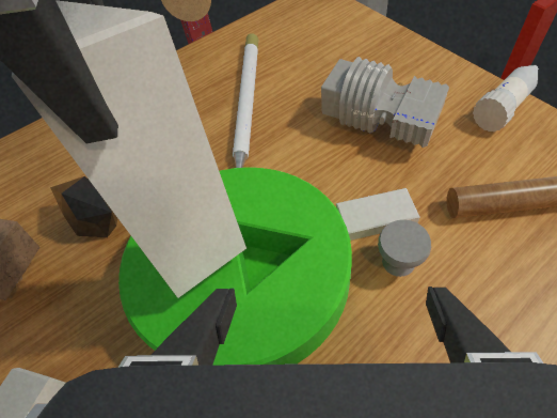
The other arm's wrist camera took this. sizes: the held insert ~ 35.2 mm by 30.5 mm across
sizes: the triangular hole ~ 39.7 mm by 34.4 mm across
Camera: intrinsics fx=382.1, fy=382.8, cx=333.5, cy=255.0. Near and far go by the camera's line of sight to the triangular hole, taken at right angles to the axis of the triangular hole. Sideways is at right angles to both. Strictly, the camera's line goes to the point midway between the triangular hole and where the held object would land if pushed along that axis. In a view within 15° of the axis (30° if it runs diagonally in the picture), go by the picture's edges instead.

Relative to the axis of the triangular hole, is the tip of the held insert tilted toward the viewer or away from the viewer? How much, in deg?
toward, 4.8°
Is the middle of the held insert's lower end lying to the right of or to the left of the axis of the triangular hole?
left
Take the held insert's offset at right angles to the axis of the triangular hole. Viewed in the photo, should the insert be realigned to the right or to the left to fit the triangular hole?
Right
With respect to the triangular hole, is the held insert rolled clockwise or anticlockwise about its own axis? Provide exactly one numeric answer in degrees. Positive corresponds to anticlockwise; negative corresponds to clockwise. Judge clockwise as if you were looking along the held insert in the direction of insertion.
-1.7
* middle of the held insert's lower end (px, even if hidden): (201, 259)
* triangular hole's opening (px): (262, 249)
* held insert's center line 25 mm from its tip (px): (181, 224)
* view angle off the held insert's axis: 38.6°
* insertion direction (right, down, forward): [0.00, 0.49, 0.87]
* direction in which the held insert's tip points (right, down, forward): [0.02, 0.56, 0.83]
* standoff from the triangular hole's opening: 7.8 mm
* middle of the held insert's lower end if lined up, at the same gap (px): (260, 240)
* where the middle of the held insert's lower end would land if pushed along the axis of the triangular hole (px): (206, 268)
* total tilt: 4.9°
